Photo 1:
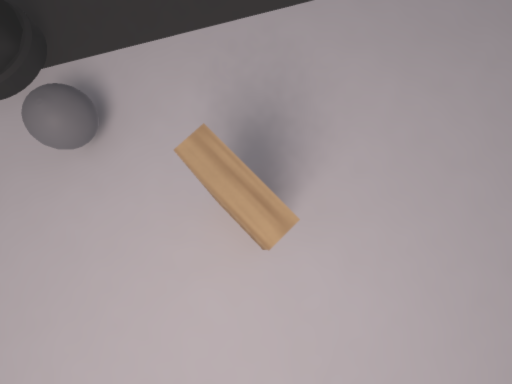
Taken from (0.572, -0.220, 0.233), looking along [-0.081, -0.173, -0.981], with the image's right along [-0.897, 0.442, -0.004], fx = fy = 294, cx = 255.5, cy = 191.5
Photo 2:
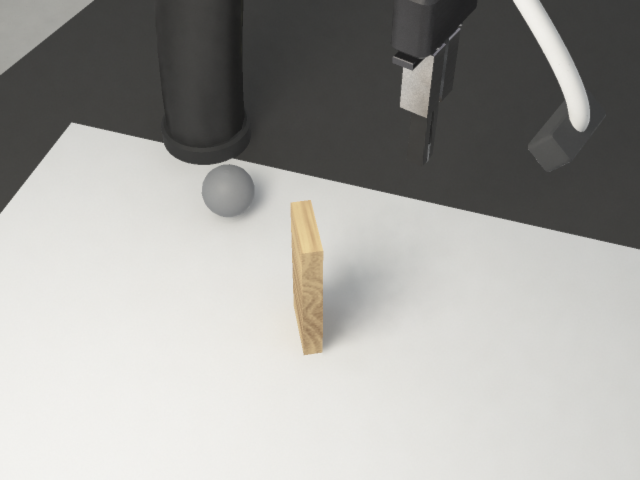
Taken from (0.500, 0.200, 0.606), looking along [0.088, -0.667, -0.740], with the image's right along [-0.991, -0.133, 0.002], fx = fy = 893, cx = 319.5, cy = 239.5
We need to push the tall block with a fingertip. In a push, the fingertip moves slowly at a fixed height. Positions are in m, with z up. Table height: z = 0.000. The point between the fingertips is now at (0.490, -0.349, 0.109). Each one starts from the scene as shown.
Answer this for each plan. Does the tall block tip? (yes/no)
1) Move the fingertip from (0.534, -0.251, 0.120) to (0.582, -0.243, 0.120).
yes
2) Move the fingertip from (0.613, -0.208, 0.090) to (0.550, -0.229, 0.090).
yes
